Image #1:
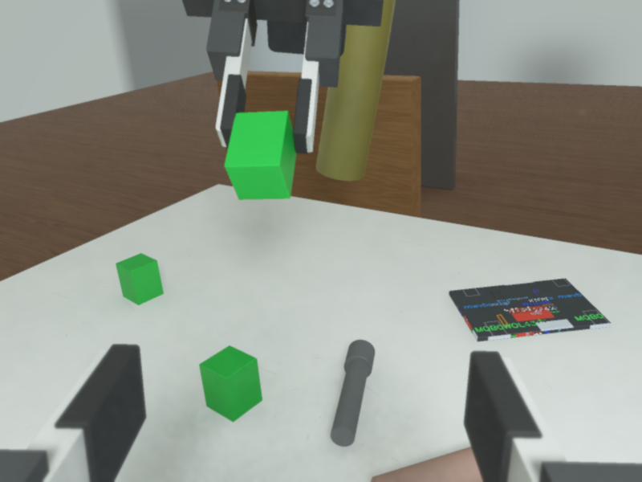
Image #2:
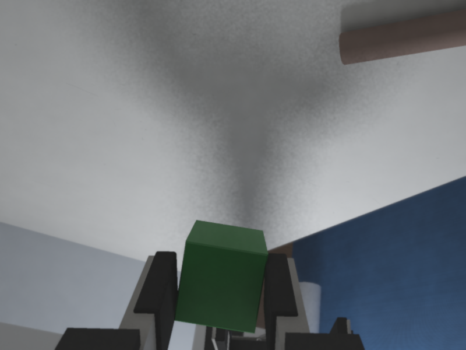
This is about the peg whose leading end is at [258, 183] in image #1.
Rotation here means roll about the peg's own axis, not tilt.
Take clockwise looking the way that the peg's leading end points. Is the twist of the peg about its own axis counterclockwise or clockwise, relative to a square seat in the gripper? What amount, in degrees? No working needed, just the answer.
Clockwise, 8°
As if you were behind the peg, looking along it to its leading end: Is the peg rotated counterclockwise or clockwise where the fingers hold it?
Clockwise
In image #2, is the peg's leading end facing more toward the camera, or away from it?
Away
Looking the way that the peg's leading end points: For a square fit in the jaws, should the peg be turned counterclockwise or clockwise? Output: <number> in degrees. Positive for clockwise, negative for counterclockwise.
-8
